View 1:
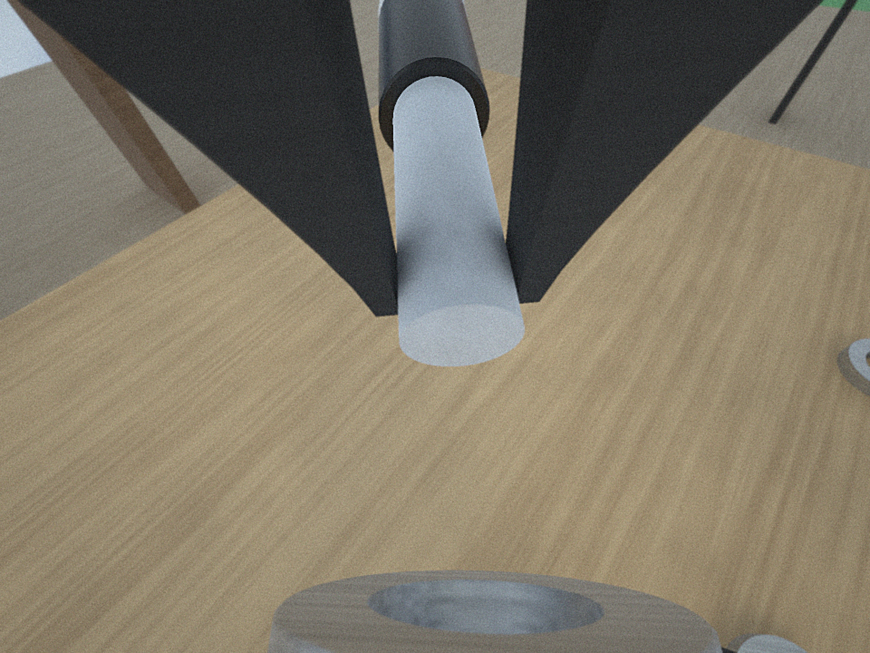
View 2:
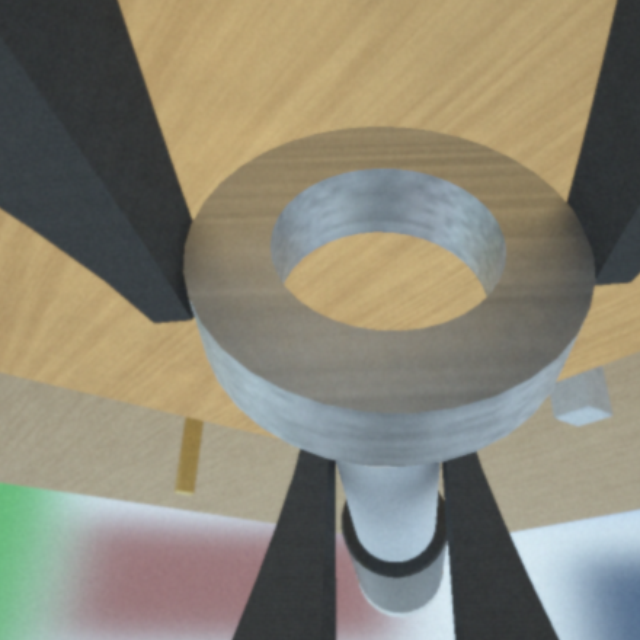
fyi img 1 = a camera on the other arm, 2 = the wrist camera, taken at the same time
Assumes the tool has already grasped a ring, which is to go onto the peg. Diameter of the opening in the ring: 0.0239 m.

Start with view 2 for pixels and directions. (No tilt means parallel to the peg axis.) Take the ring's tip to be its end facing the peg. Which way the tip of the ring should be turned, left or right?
It should be turned to the right.

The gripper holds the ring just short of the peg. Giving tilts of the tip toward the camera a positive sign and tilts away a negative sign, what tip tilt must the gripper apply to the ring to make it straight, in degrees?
-5.0°

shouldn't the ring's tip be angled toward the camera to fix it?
no

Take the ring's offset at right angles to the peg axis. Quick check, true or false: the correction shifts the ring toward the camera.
False

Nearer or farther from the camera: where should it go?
farther

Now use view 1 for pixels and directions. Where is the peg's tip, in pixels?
x=461, y=339

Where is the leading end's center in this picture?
x=482, y=599

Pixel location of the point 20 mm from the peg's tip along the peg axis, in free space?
x=478, y=478

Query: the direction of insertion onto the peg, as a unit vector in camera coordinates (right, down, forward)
[-0.07, -0.86, 0.51]

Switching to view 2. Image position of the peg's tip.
x=383, y=411

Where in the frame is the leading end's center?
x=383, y=302

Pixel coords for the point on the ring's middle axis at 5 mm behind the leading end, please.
x=385, y=271

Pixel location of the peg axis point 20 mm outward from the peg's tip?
x=376, y=344

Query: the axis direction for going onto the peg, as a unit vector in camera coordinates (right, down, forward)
[0.09, 0.57, 0.82]

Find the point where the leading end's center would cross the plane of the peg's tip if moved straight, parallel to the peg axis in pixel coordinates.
x=392, y=423

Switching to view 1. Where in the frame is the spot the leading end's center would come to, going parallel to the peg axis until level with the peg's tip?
x=452, y=333

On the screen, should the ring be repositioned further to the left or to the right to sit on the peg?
It should be repositioned further to the right.

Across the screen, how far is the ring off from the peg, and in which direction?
1.3 mm to the left
